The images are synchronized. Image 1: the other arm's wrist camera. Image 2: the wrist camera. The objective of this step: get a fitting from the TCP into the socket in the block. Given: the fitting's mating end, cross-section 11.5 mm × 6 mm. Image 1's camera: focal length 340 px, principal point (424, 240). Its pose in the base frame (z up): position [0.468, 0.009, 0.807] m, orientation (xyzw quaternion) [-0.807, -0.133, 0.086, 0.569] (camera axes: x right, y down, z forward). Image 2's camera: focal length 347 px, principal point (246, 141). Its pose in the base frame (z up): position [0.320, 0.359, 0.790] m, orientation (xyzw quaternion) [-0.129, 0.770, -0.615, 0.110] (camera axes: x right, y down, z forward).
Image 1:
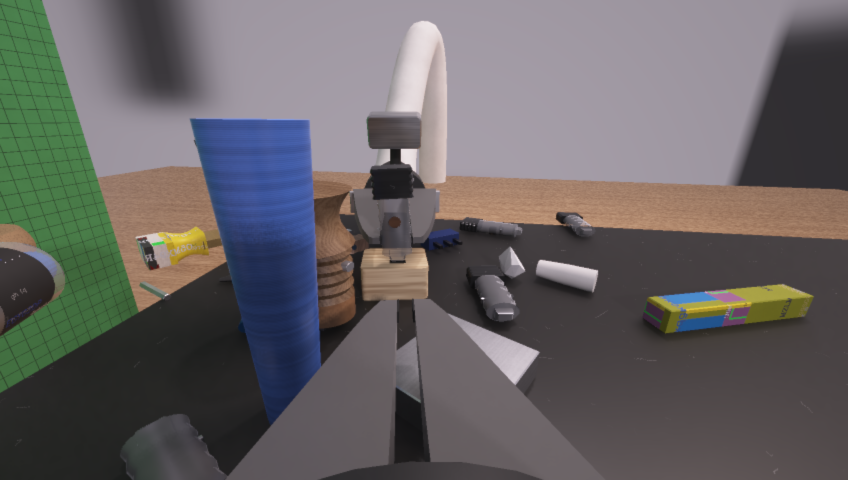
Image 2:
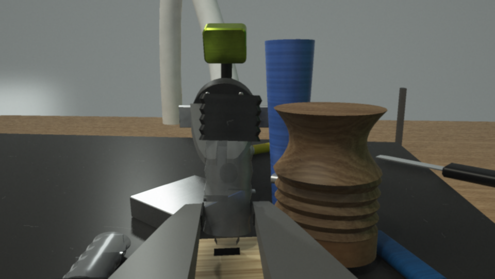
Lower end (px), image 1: (397, 259)
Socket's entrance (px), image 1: (397, 261)
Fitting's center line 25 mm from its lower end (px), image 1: (395, 228)
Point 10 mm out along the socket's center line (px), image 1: (397, 249)
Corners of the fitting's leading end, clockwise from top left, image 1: (391, 258), (403, 257), (403, 260), (391, 261)
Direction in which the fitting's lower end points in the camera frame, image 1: [0.03, 0.90, 0.44]
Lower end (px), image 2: (226, 243)
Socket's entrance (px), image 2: (226, 251)
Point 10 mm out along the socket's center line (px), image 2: (226, 231)
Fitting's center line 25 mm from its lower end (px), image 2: (228, 191)
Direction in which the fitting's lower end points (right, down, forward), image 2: [-0.03, 0.99, 0.11]
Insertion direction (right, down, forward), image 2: [0.01, 0.98, 0.22]
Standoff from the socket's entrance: 3 mm
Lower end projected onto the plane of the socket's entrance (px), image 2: (226, 248)
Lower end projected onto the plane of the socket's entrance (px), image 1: (397, 263)
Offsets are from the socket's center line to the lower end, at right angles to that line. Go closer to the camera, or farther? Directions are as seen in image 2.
Closer.
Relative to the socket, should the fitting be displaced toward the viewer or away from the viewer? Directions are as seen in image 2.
Toward the viewer
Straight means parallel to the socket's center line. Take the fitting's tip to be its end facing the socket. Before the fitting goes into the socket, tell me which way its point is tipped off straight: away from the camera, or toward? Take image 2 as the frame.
Toward
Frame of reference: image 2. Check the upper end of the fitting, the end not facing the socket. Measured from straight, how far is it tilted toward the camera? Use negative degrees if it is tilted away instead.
-6°
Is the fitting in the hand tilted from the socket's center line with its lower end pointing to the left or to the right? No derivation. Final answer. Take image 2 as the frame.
Left
